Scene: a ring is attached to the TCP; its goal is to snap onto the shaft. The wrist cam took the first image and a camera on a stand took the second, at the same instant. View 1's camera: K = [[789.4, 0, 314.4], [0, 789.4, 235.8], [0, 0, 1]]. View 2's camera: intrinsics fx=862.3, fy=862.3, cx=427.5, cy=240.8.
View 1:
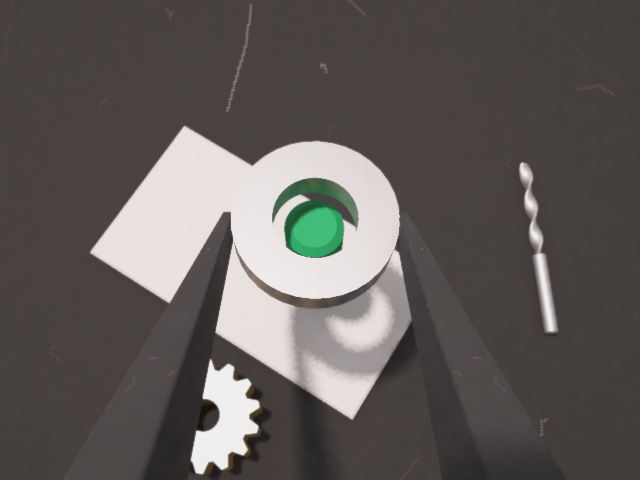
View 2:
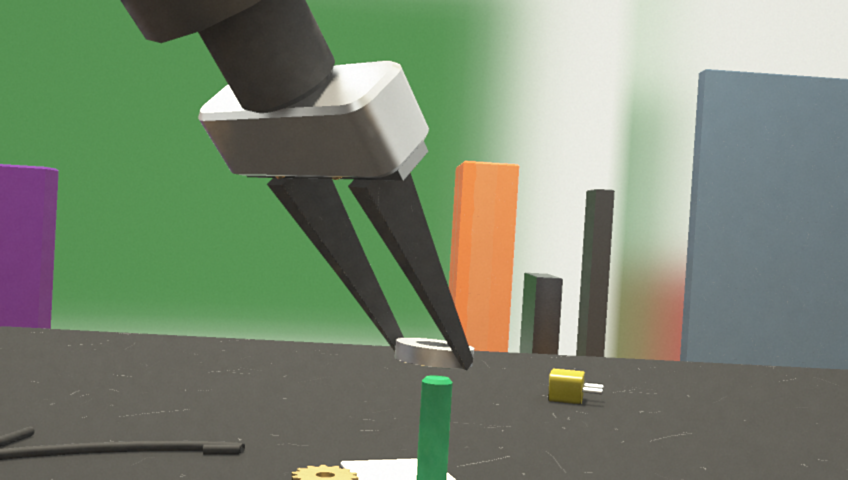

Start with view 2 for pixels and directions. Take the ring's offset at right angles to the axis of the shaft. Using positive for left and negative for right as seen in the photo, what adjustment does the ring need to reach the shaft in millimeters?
-2.5 mm

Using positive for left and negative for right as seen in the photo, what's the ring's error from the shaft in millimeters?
+2.5 mm

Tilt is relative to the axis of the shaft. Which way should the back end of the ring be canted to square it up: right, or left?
It should be canted left.

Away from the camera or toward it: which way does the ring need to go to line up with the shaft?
away
